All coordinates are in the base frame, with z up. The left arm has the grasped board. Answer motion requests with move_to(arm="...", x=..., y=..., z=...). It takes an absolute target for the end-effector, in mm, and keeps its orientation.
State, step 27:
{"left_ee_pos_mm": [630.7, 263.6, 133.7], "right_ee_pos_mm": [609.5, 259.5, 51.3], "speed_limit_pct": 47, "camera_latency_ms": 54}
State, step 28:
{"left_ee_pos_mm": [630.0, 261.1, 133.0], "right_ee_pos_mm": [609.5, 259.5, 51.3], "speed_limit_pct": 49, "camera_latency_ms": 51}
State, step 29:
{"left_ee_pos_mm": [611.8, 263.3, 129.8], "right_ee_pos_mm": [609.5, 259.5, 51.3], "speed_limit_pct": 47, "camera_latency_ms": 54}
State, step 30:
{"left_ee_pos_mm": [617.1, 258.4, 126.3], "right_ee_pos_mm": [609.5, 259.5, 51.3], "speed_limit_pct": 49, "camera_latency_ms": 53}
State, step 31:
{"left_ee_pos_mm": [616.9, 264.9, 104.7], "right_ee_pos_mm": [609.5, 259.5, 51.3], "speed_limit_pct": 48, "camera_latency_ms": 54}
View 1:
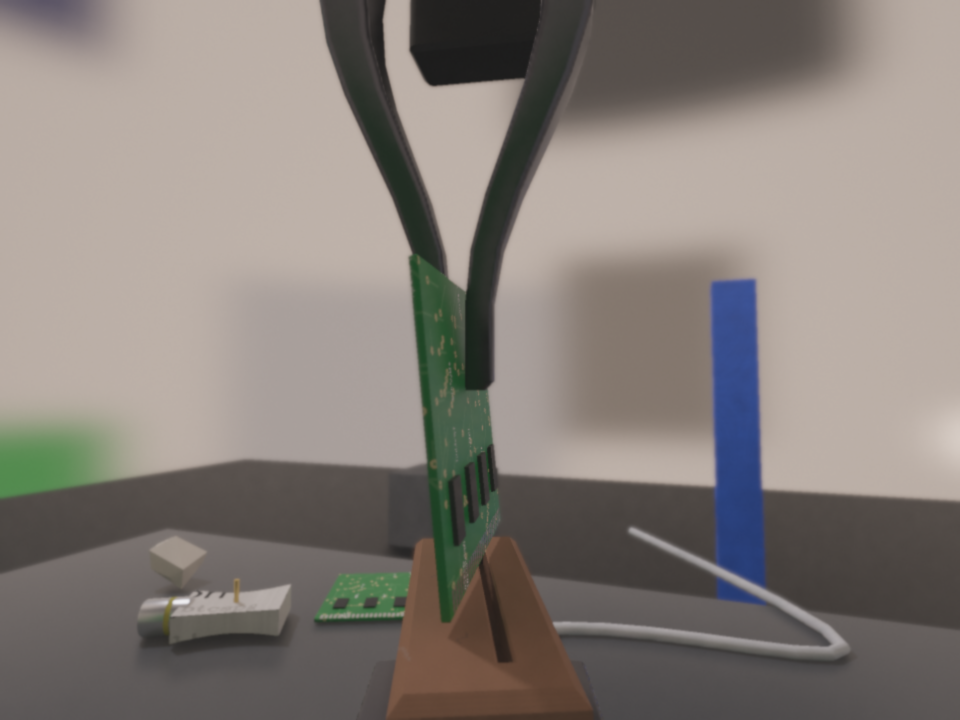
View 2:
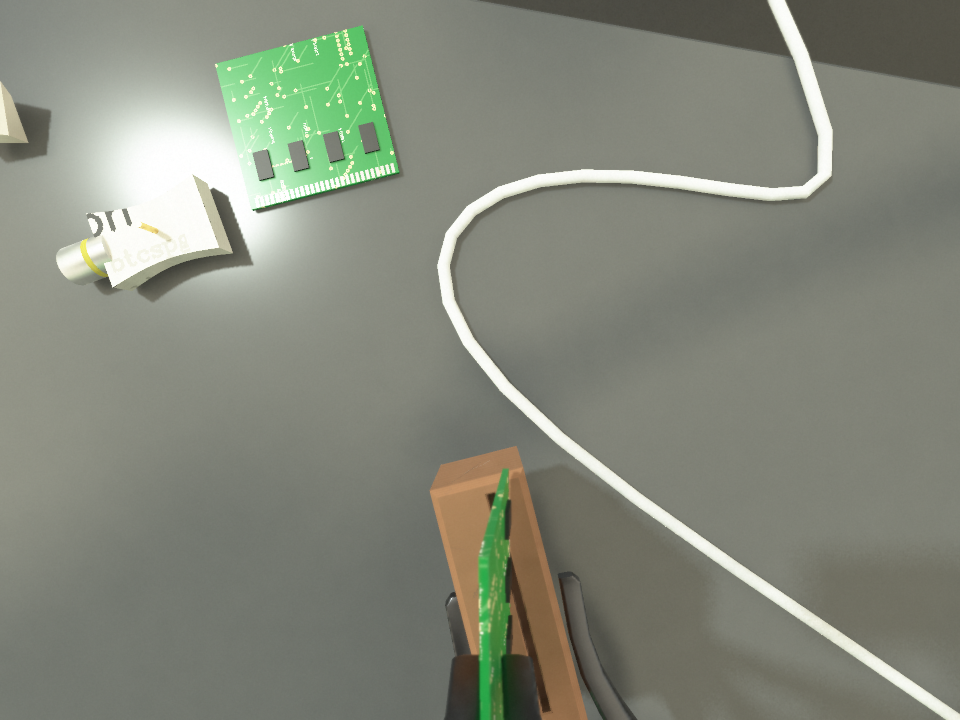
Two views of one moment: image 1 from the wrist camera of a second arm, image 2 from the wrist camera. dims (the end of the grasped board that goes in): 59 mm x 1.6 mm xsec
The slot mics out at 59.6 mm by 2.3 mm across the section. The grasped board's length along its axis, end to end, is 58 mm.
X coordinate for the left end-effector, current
616.9

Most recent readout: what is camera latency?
54 ms

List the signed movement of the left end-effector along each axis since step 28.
[-13.1, 3.8, -28.3]

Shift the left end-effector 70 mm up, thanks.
move_to(arm="left", x=616.9, y=264.9, z=174.7)
